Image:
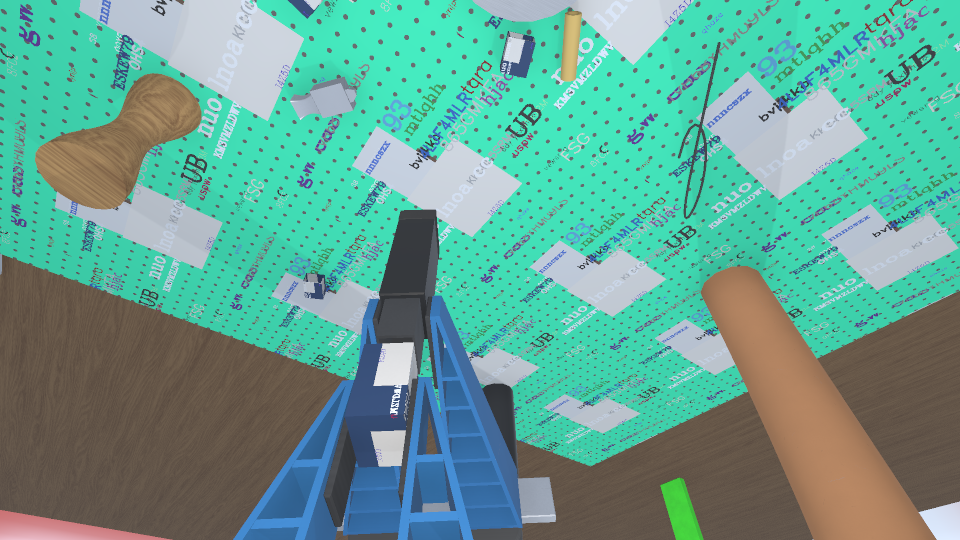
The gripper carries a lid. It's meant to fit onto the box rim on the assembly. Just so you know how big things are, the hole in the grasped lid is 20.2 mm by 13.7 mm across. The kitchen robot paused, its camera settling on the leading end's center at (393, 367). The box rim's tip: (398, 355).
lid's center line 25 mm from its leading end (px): (382, 431)
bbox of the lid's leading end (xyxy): [364, 341, 420, 392]
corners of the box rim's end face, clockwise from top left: (375, 336), (414, 334), (419, 374), (384, 375)
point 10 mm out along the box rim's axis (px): (394, 377)
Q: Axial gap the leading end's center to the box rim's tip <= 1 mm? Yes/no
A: no
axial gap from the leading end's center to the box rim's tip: 8 mm
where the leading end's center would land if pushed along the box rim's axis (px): (396, 349)
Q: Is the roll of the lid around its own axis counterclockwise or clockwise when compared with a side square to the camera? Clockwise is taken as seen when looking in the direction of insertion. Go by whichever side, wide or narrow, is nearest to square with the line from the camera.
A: counterclockwise
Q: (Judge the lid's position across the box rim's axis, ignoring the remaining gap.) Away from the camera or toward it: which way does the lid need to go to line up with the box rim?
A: away
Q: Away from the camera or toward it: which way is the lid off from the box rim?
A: toward
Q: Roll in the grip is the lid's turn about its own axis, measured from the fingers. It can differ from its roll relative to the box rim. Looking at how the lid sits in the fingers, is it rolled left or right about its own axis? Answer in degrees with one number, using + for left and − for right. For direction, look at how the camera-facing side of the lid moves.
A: 0
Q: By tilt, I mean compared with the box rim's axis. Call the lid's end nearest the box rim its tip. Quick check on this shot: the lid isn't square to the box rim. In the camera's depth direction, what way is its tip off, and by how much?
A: Away from the camera, 2°
